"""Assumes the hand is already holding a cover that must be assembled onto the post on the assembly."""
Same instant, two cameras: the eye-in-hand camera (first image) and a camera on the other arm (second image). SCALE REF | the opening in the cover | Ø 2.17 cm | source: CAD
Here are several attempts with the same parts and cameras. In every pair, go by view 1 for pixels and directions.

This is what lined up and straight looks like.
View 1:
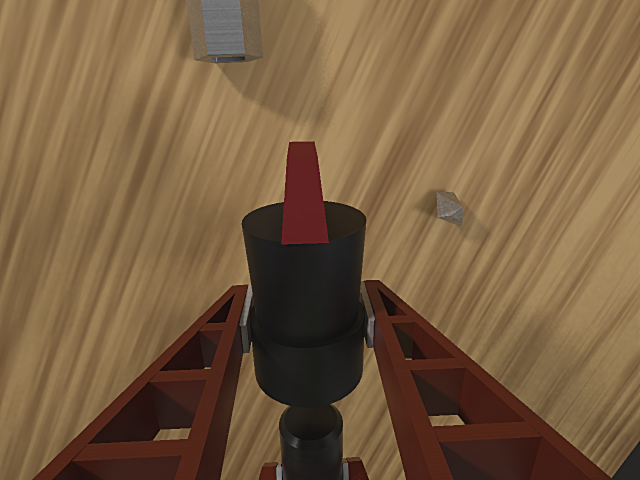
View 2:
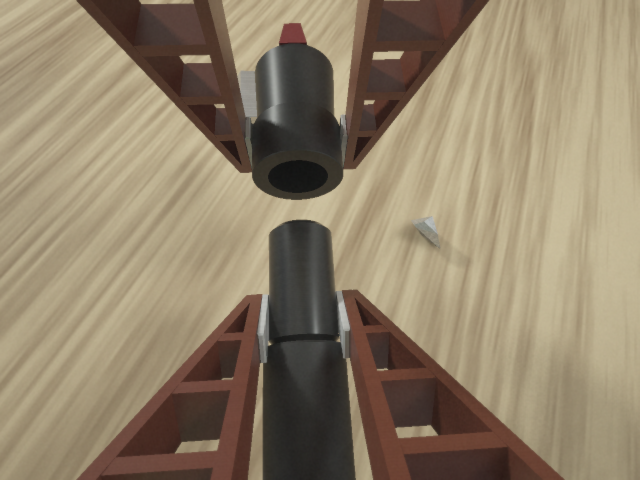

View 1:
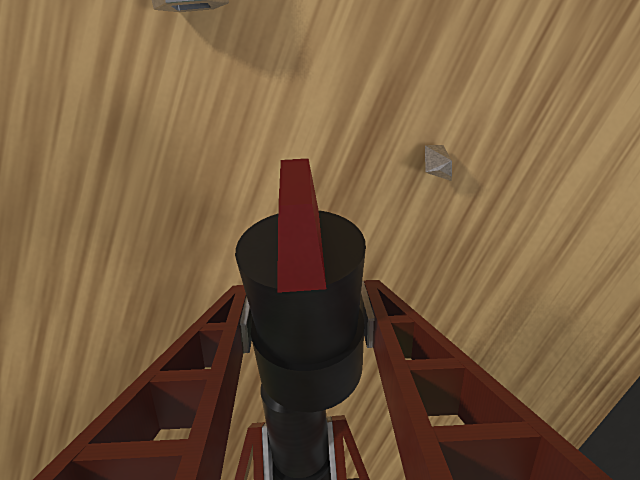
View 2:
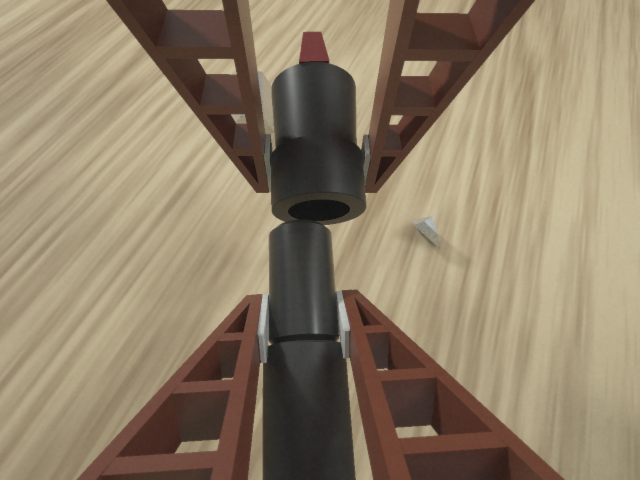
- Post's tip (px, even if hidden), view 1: [291, 381]
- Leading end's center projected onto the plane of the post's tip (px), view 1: [312, 380]
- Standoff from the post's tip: 7.4 mm
